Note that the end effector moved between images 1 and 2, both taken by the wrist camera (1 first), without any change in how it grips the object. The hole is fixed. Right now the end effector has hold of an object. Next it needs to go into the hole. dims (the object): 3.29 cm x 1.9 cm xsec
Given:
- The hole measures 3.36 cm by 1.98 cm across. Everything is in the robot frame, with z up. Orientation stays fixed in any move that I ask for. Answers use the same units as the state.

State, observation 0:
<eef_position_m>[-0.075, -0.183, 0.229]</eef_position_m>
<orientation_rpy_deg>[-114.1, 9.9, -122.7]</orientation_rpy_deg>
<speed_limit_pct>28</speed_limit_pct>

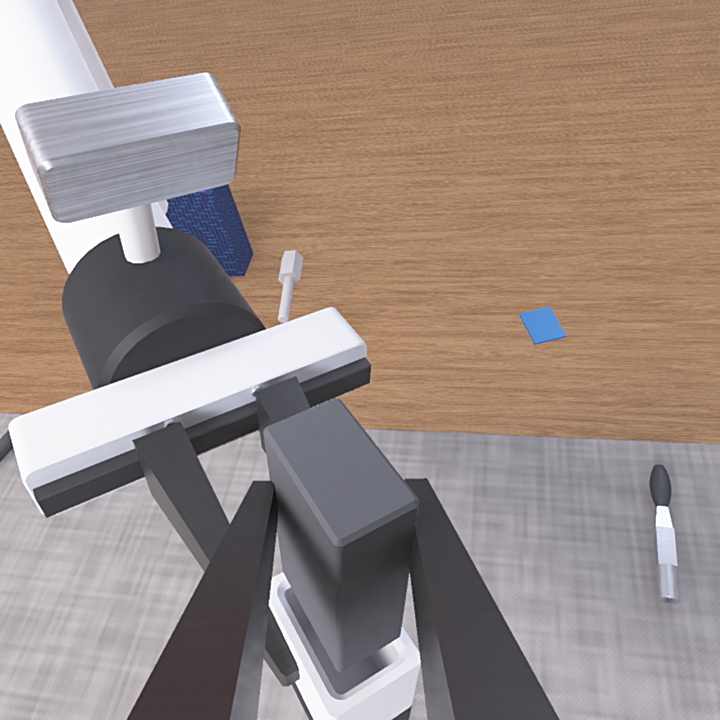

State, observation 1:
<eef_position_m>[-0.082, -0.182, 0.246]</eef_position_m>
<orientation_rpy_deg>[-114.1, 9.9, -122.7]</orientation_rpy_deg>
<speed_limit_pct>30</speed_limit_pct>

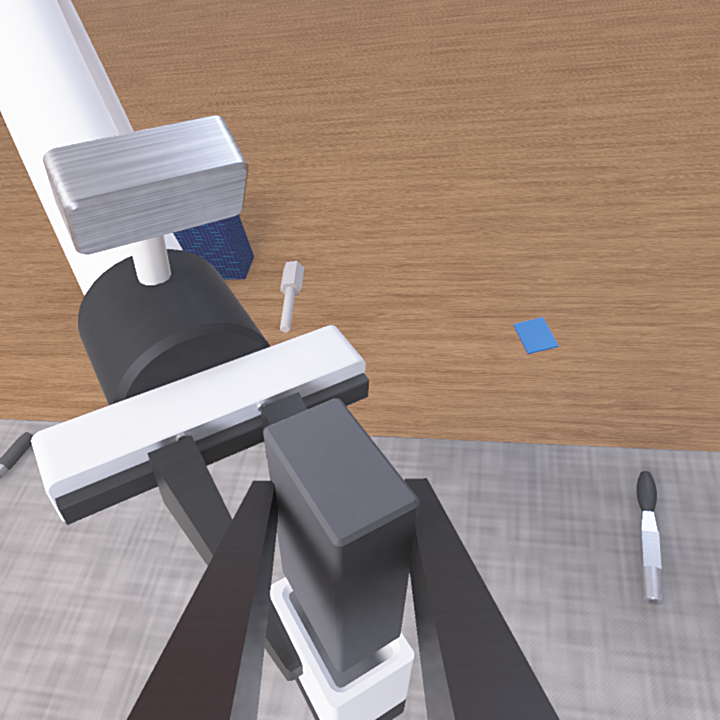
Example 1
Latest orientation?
[-114.1, 9.9, -122.7]
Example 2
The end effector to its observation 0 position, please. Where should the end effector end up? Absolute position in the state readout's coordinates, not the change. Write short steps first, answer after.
Now at [-0.082, -0.182, 0.246]
Move by [0.007, -0.001, -0.017]
x: -0.082 + 0.007 = -0.075
y: -0.182 - 0.001 = -0.183
z: 0.246 - 0.017 = 0.229
So: [-0.075, -0.183, 0.229]
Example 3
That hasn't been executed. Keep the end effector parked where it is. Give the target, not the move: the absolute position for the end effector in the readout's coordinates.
[-0.082, -0.182, 0.246]
